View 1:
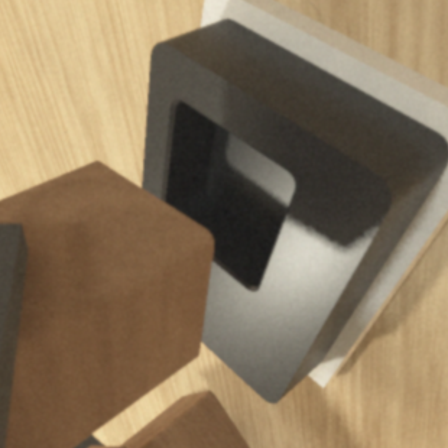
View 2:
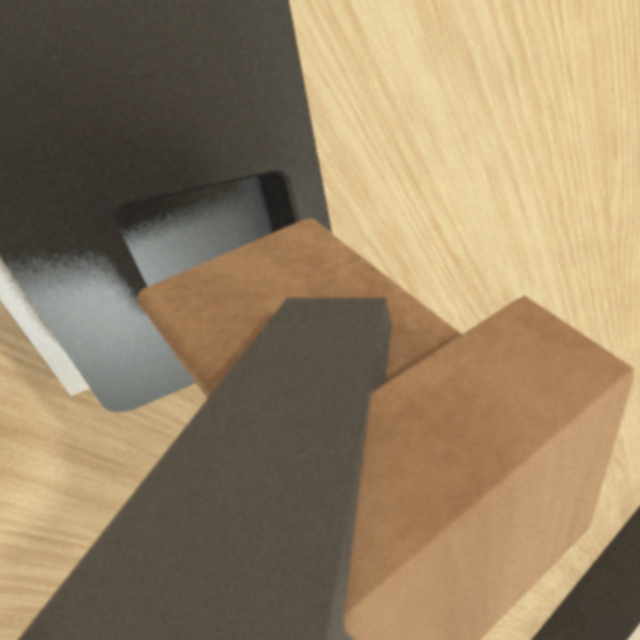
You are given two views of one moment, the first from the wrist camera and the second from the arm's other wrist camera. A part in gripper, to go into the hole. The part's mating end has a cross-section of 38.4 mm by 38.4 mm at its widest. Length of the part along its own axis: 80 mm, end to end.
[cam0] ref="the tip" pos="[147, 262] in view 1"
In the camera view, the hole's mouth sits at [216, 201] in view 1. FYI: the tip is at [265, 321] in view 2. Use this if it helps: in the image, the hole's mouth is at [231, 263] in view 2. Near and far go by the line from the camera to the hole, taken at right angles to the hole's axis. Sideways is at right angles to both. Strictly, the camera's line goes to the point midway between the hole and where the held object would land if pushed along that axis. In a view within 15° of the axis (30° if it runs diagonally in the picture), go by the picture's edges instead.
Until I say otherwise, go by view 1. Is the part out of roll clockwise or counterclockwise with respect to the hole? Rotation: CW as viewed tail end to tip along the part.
Counterclockwise

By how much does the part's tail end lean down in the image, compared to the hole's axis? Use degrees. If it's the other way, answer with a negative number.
-1.7

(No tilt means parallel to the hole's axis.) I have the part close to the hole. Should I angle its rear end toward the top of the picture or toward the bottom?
Bottom

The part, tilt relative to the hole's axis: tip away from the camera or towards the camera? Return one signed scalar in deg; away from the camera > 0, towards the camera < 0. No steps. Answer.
2.1

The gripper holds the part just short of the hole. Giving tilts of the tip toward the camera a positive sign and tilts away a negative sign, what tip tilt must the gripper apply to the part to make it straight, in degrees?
+2.1°

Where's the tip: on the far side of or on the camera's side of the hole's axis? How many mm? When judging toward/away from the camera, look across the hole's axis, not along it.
Camera's side, 2.7 mm

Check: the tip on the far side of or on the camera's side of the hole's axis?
Camera's side
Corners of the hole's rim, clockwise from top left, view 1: [174, 98], [295, 180], [254, 292], [161, 216]
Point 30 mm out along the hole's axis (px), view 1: [130, 251]
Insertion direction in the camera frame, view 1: [0.74, -0.50, 0.45]
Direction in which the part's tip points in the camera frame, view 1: [0.74, -0.47, 0.48]
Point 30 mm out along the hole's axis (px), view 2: [289, 315]
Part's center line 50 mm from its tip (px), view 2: [396, 452]
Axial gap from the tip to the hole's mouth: 28.9 mm
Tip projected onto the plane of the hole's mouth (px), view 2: [211, 269]
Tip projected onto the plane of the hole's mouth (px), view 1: [230, 212]
